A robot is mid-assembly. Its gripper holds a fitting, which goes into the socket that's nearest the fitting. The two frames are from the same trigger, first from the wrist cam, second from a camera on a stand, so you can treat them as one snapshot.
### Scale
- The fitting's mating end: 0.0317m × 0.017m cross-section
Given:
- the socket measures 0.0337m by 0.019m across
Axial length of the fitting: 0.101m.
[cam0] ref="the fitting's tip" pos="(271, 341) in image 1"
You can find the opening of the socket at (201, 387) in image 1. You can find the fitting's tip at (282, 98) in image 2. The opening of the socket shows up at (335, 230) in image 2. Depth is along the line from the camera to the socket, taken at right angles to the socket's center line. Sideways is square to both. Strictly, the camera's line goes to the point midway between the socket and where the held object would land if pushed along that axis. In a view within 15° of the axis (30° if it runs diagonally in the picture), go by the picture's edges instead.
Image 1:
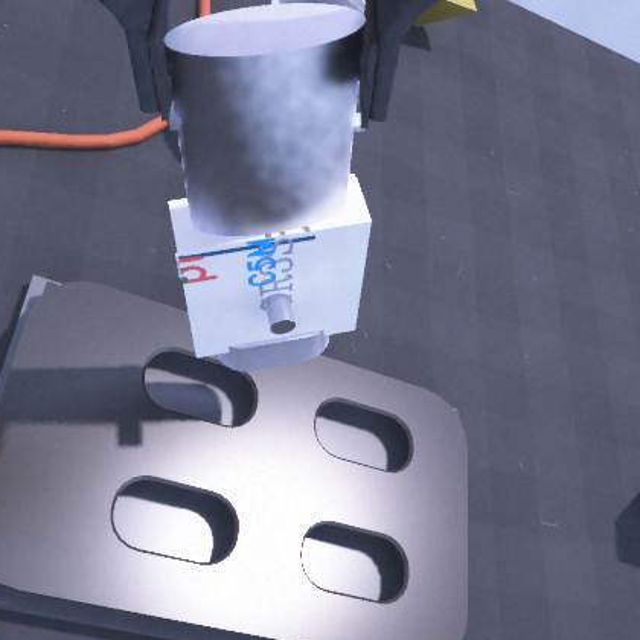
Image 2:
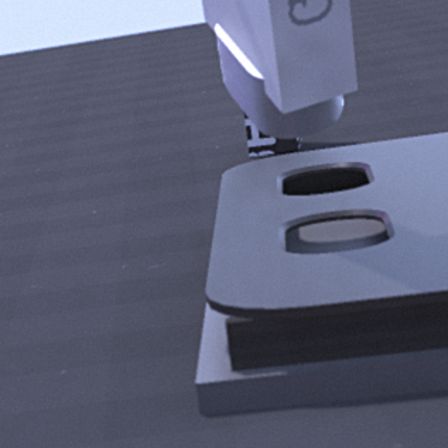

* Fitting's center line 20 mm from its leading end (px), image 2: (270, 6)
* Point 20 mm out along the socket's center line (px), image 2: (323, 126)
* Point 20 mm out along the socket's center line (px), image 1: (224, 358)
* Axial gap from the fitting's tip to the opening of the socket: 24.9 mm
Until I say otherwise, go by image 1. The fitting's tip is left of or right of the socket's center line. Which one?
Right
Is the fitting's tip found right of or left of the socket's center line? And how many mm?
Right, 7.0 mm
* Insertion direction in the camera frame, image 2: [0.16, 0.95, 0.26]
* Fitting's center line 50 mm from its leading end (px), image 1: (269, 224)
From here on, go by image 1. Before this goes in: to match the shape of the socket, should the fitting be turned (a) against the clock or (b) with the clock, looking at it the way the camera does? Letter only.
b
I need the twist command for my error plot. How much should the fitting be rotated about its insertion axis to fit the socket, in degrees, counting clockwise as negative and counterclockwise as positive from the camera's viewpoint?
-18.2°
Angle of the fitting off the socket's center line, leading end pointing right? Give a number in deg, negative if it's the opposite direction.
20.9
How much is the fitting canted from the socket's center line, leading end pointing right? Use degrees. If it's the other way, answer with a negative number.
20.9
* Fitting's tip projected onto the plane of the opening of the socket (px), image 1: (240, 377)
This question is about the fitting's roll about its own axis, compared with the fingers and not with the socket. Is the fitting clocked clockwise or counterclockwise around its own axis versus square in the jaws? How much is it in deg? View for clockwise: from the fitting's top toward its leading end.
Counterclockwise, 13.8 degrees
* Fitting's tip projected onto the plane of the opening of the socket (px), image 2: (297, 222)
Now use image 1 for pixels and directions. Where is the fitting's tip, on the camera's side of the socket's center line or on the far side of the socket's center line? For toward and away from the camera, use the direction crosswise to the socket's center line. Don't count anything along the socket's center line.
Far side
